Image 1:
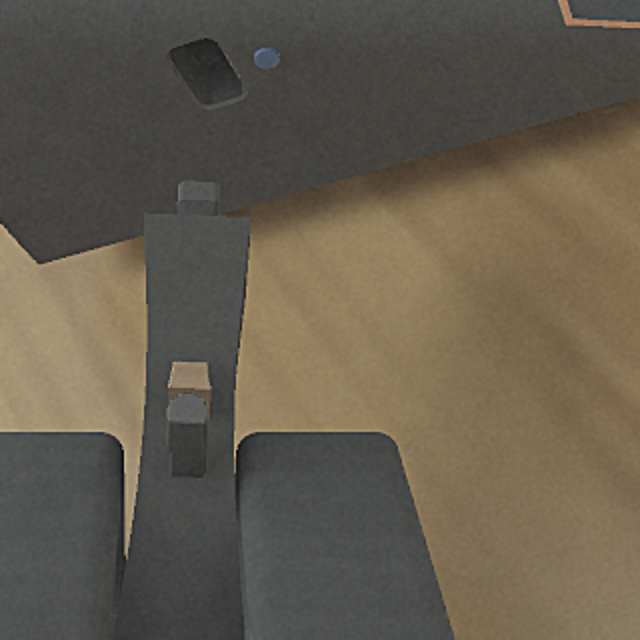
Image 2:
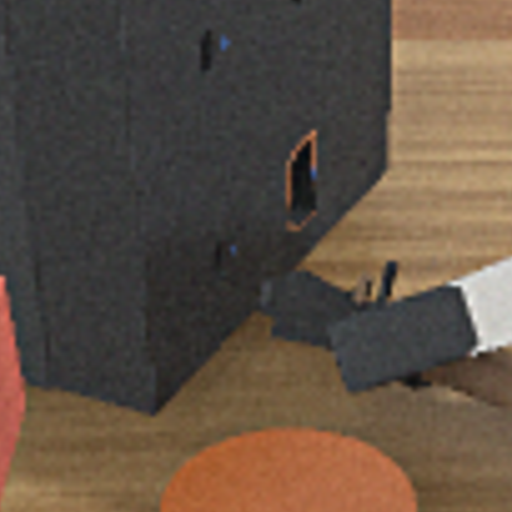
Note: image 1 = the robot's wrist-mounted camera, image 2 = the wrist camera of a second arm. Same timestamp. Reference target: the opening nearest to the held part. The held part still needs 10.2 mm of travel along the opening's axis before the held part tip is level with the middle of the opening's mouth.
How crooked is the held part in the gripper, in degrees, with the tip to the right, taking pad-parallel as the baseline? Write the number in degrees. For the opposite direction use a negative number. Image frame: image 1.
3
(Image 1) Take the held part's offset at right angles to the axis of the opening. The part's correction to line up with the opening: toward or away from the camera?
Toward
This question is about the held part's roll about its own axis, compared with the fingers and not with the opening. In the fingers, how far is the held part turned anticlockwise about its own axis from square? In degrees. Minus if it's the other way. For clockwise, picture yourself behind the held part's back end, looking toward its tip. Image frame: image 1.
0
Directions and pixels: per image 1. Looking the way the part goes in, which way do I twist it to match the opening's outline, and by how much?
Counterclockwise, 24°
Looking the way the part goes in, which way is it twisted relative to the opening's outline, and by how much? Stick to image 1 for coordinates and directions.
Clockwise, 24°
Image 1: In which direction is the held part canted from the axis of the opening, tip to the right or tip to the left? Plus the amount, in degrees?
Right, 3°
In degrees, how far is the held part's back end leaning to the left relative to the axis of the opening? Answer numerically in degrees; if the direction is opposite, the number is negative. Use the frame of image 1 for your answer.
3
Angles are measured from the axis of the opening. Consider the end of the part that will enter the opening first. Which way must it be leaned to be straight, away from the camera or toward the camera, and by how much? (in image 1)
Away from the camera, 5°
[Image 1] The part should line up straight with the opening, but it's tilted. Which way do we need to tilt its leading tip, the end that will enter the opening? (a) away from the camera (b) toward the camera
a
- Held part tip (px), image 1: (199, 204)
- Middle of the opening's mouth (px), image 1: (207, 75)
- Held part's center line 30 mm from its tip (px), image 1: (181, 616)
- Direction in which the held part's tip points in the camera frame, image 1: [0.05, -0.76, 0.65]
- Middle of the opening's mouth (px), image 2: (219, 263)
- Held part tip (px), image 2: (264, 294)
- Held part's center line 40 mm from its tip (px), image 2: (465, 366)
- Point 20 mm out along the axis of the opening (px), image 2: (318, 286)
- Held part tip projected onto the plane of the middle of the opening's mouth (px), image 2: (214, 282)
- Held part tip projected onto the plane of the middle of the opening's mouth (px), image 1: (196, 105)
